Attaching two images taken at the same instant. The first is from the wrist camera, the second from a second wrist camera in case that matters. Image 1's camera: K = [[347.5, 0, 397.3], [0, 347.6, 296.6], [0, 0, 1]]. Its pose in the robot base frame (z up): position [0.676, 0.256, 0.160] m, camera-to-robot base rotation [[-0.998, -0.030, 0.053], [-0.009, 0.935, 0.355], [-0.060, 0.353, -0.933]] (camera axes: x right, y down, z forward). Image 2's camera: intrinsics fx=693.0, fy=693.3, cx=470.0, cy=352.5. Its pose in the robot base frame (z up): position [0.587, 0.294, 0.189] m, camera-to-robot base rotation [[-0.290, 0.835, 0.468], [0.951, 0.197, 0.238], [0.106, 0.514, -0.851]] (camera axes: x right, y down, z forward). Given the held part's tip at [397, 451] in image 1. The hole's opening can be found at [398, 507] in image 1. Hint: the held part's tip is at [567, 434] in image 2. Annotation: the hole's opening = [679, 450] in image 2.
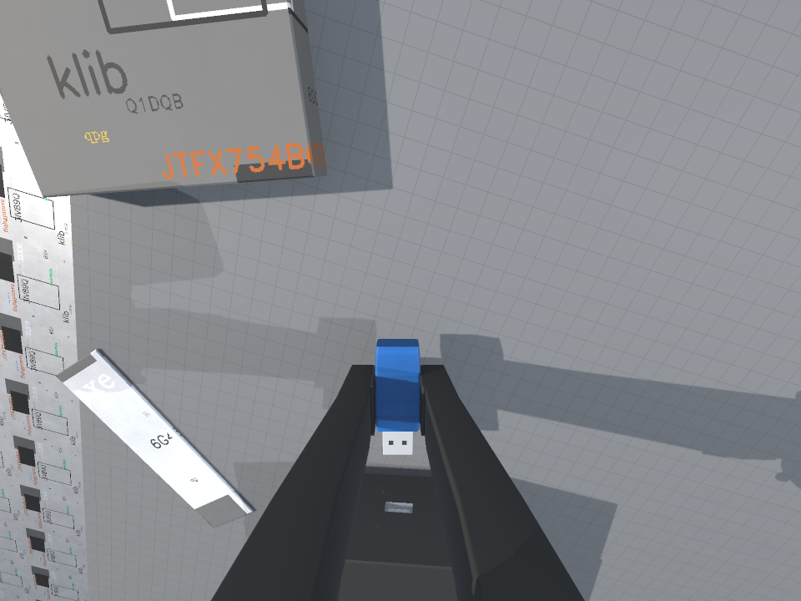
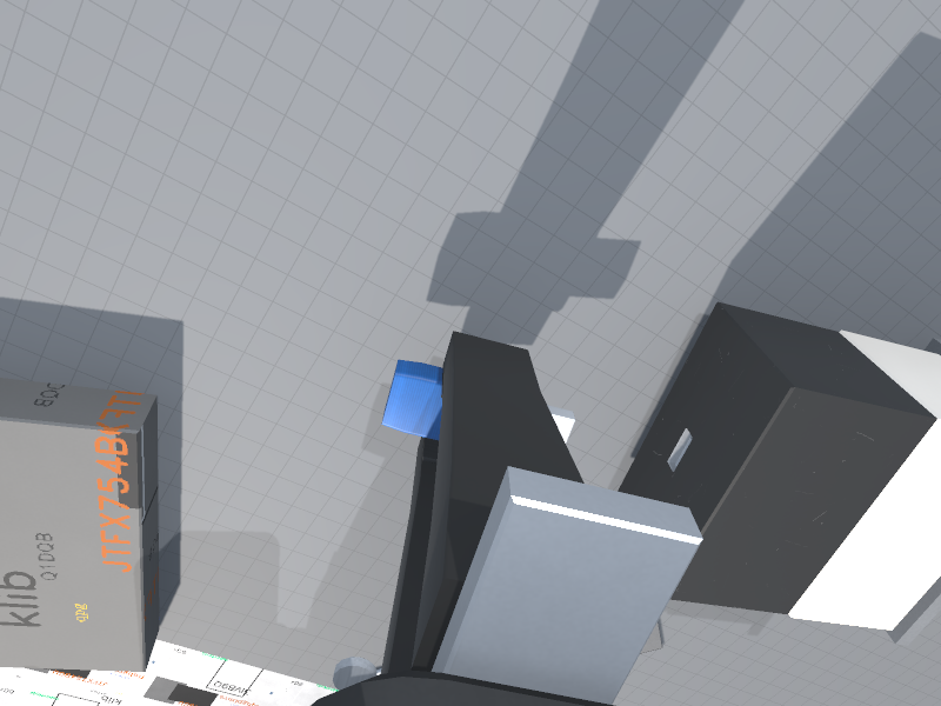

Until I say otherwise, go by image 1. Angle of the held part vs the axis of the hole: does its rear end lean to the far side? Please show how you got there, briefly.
If it were straight, the held part would be seen about 45° from end-on
It's seen about 52° from end-on
Its rear end leans 52 - 45 = 7° to the far side, so its tip points to the near side
Final answer: Yes

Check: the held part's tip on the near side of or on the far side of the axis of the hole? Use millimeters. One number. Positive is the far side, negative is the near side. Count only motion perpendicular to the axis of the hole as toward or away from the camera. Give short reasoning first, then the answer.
Image 1: tip at [397, 451], hole at [398, 507]
Image 2: tip at [567, 434], hole at [679, 450]
Let g be the gap along the axis, d the offset away from image 1's camera, and s the offset to the right in image 1
s ≈ -0.7 mm
In image 1 it looks 19.5 mm out along the axis: 0.62 g + 0.79 d = 19.5
In image 2 it looks 28.1 mm out along the axis: 0.85 g + 0.45 d - 0.27 s = 28.1
Solving: g = 33.8 mm, d = -1.9 mm
Final answer: -1.9
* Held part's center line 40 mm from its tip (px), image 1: [397, 360]
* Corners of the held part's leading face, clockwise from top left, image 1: [383, 447], [412, 447], [412, 455], [382, 455]
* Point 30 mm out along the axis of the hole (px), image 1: [399, 455]
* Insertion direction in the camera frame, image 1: [-0.01, 0.93, 0.35]
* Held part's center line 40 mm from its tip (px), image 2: [417, 398]
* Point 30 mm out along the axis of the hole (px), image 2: [579, 431]
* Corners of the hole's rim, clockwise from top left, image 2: [686, 427], [692, 438], [673, 472], [667, 461]
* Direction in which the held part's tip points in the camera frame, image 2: [0.96, 0.24, 0.13]
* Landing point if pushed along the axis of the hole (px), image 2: [680, 455]
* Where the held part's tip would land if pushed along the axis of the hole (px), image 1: [397, 510]
